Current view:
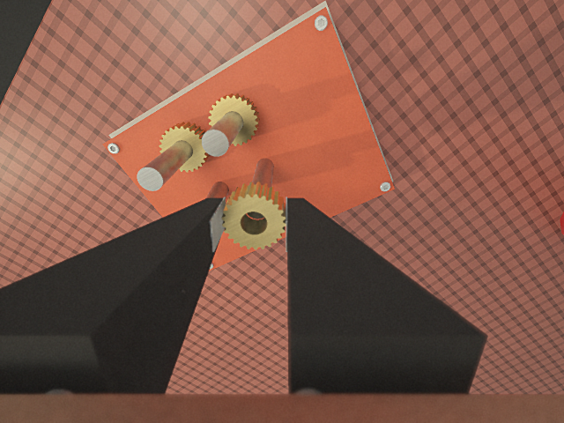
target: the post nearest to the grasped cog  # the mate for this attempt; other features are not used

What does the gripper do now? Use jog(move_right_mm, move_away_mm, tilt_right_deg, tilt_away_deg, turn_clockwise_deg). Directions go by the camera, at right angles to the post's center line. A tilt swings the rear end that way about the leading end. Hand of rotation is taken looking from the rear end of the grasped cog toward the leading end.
jog(0.1, -0.1, 0, 0, 0)
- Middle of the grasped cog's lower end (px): (256,209)
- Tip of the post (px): (257,208)
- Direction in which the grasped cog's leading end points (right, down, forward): [0.01, -0.47, 0.88]
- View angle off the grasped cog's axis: 28°
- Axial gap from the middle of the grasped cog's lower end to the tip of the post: 0.3 mm
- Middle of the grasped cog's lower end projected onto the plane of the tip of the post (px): (256,208)
